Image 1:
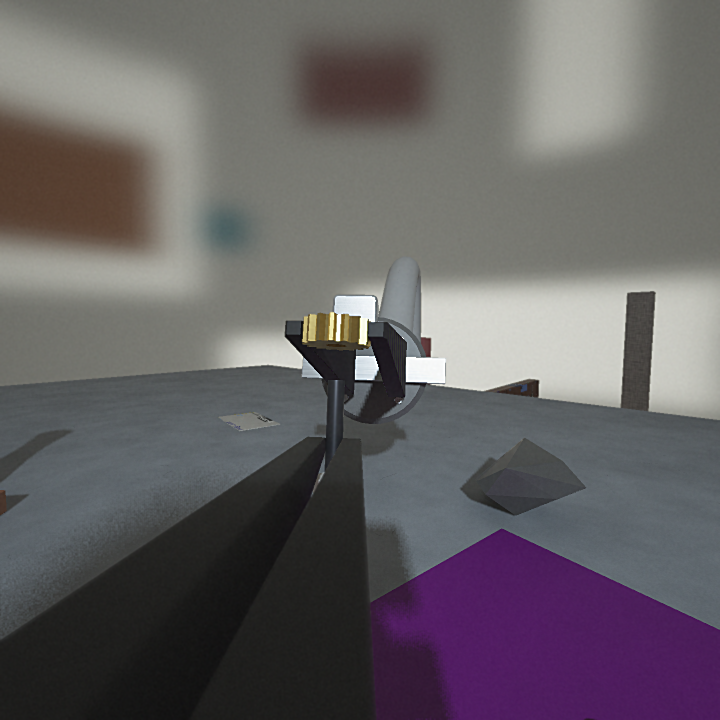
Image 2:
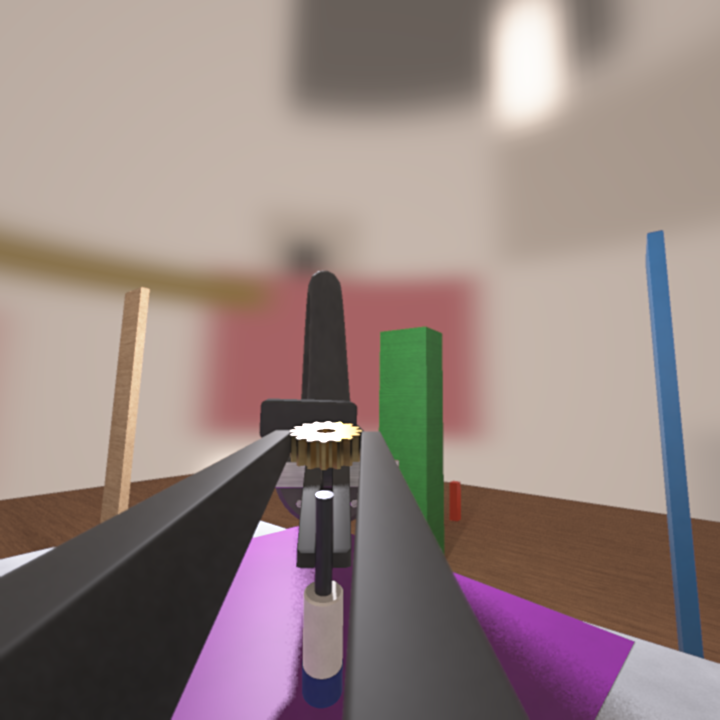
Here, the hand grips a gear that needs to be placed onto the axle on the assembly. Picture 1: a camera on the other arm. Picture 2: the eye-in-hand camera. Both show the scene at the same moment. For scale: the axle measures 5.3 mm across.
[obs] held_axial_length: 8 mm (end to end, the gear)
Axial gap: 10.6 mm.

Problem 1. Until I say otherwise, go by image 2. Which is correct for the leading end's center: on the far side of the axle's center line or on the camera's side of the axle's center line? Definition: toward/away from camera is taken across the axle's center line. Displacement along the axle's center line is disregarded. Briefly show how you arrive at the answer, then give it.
Image 2: leading end at [326, 456], axle at [324, 494]
Image 1: leading end at [336, 345], axle at [336, 380]
Let g be the gap along the axis, d the offset away from image 2's camera, and s the offset to the right in image 2
s ≈ 0.3 mm
In image 2 it looks 10.5 mm out along the axis: 0.92 g + 0.39 d = 10.5
In image 1 it looks 10.7 mm out along the axis: 1.0 g + 0.03 d = 10.7
Solving: g = 10.6 mm, d = 1.8 mm
Final answer: far side

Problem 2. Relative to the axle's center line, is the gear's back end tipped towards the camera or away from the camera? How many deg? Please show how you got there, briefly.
Leading end at [326, 456]
10 mm back along its center line: [326, 423]
If it were straight, that would be at [326, 423]
The difference has a component of 0.2 px towards the camera
At about 0.75 px/mm, that's 0.2 / 0.75 = 0.3 mm
Its back end leans asin(0.3 / 10) = 2° that way, so its leading end points away from the camera
Final answer: towards, 2 deg

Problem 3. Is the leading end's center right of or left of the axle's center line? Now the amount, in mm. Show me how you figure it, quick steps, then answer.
Leading end at [326, 456], axle at [324, 494]
Gap along the axis ≈ 10.6 mm
Pushed straight on, it lands at [325, 492]
Its miss has a component of 1.0 px right
Scale that way ≈ 3.38 px/mm
Offset = 1.0 / 3.38 = 0.3 mm
Final answer: right, 0.3 mm
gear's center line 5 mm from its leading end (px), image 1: [337, 329]
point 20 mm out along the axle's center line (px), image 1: [338, 317]
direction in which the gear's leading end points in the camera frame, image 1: [-0.05, 0.99, -0.13]
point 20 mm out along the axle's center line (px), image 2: [325, 427]
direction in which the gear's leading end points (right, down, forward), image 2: [0.00, 1.00, 0.07]
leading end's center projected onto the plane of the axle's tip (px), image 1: [335, 379]
